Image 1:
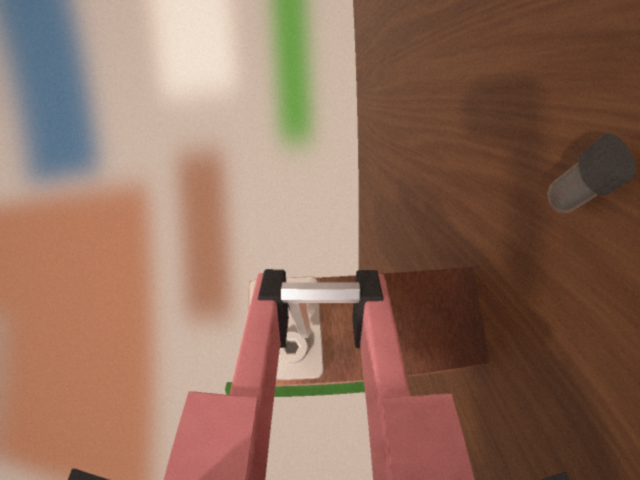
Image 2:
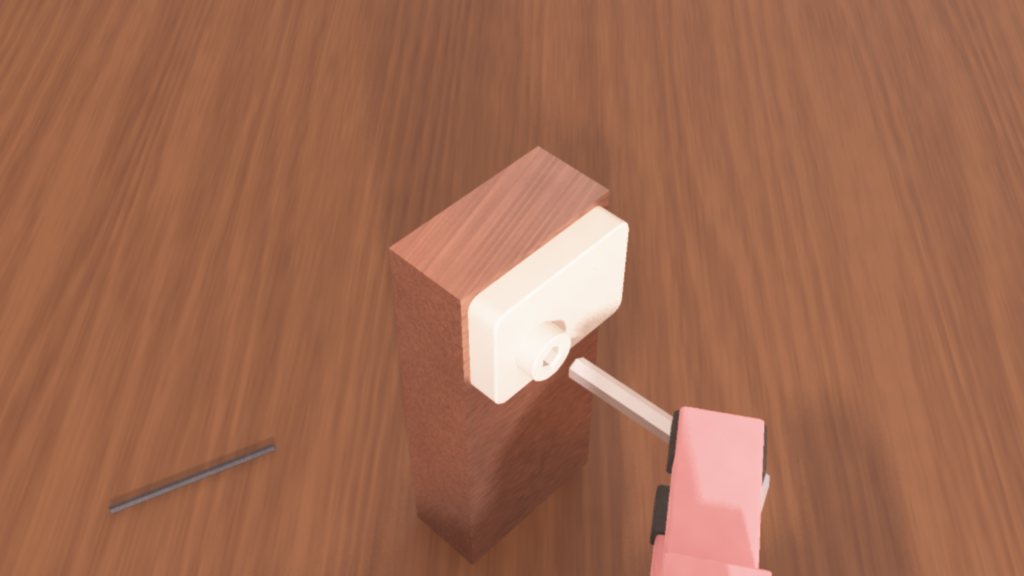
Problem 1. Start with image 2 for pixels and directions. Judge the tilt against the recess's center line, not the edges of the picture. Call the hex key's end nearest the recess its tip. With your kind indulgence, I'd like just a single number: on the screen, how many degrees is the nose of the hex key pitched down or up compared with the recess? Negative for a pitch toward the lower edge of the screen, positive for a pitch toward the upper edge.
-2°
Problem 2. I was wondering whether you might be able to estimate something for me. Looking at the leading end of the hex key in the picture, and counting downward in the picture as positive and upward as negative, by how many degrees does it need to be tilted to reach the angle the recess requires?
-2°
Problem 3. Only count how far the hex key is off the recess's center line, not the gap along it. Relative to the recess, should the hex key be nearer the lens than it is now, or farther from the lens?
Nearer
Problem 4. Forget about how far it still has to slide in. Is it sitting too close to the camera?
No
